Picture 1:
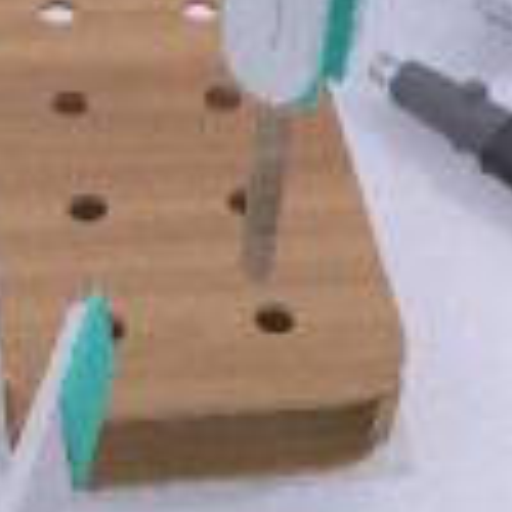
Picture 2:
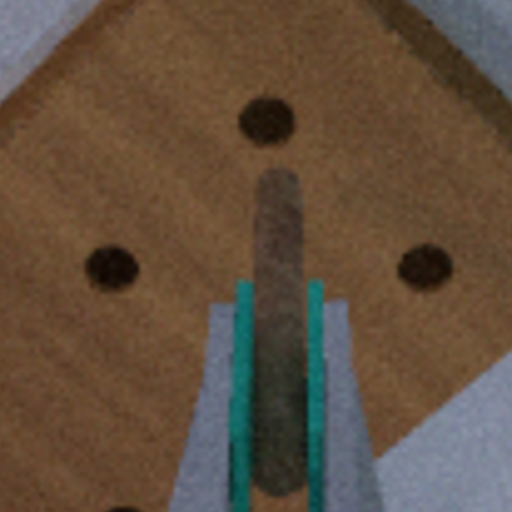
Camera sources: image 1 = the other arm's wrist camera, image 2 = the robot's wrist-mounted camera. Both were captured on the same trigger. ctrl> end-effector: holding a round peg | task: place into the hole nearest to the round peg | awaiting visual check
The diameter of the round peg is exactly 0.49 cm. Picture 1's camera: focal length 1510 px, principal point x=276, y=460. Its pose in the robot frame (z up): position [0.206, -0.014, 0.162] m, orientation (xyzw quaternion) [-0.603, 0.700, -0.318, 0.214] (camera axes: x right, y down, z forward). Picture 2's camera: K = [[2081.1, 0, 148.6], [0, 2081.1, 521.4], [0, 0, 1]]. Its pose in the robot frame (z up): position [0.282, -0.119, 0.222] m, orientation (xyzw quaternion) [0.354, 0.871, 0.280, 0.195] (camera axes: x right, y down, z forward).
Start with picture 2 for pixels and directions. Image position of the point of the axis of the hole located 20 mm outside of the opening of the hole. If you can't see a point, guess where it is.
x=264, y=203
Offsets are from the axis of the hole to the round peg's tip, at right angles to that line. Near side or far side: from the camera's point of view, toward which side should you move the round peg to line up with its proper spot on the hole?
Near side
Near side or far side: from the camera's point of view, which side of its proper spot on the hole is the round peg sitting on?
Far side
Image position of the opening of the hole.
x=267, y=123
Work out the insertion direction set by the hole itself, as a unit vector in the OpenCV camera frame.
[0.06, -0.56, 0.82]
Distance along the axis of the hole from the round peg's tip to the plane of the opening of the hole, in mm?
8.4 mm
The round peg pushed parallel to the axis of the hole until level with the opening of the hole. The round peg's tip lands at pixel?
x=279, y=153
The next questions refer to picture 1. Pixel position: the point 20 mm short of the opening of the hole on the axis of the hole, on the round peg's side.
x=289, y=216
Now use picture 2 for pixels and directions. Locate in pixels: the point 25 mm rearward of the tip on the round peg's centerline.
x=279, y=297
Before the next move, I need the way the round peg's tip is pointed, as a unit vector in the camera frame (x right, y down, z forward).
[0.05, -0.56, 0.83]
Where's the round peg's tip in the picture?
x=278, y=186
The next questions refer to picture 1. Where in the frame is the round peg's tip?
x=255, y=270
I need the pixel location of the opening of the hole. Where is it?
x=274, y=317
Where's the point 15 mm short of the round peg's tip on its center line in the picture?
x=265, y=192
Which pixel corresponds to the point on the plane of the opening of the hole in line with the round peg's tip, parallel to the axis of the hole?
x=249, y=311
